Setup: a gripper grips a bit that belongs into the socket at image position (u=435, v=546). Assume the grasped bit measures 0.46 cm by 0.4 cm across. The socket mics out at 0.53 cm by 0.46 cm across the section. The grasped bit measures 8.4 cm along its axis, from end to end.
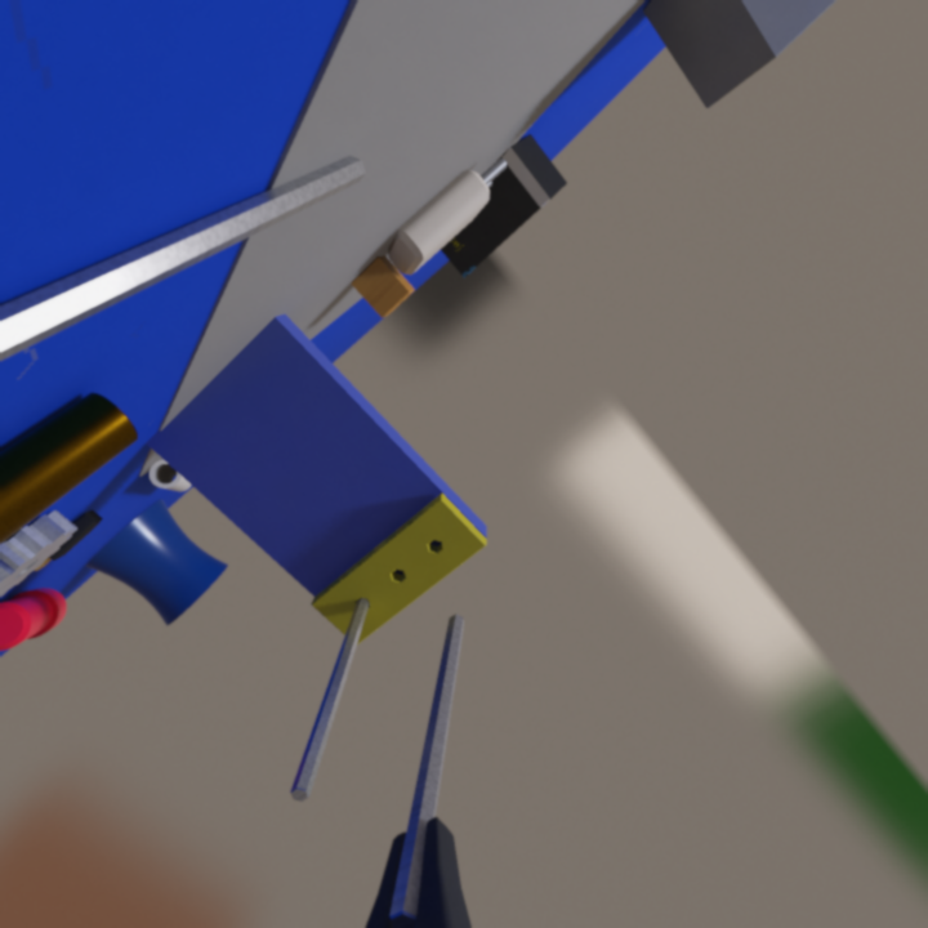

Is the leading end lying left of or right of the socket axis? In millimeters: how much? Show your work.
Leading end at (456, 620), socket at (435, 546)
Gap along the axis ≈ 40.0 mm
Pushed straight in, it lands at (460, 552)
Its miss has a component of 25.6 px right
Scale that way ≈ 2.86 px/mm
Offset = 25.6 / 2.86 = 9.0 mm
Answer: Right, 9.0 mm
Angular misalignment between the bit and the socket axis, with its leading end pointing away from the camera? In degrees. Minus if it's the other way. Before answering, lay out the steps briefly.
If it were straight, the bit would be seen about 35° from end-on
It's seen about 30° from end-on
Its tail end leans 35 - 30 = 5° toward the camera, so its leading end points away from the camera
Answer: 5
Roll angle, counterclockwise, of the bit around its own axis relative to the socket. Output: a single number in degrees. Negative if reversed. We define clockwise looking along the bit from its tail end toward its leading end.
-8
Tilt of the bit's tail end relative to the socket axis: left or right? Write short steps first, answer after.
Leading end at (456, 620)
50 mm back along its center line: (434, 748)
If it were straight, that would be at (448, 767)
The difference has a component of 16.1 px left
At about 4.98 px/mm, that's 16.1 / 4.98 = 3.2 mm
Its tail end leans asin(3.2 / 50) = 4° that way, so its leading end points right
Answer: Left
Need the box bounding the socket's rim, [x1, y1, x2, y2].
[428, 540, 442, 553]
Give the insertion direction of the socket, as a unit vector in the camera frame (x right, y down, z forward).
[0.02, -0.33, 0.95]
